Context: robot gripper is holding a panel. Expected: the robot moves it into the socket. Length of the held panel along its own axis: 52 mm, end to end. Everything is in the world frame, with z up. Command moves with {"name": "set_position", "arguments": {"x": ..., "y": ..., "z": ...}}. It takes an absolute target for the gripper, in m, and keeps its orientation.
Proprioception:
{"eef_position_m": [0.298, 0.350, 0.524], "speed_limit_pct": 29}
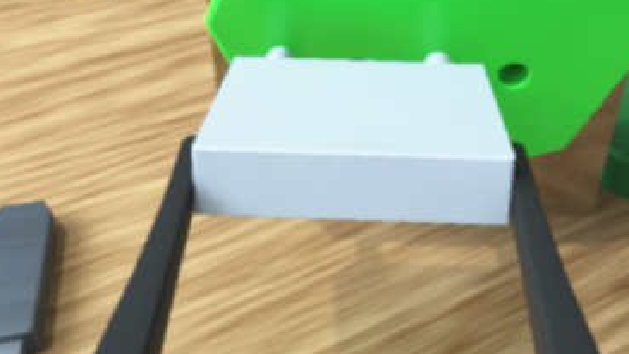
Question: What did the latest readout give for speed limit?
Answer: 29%
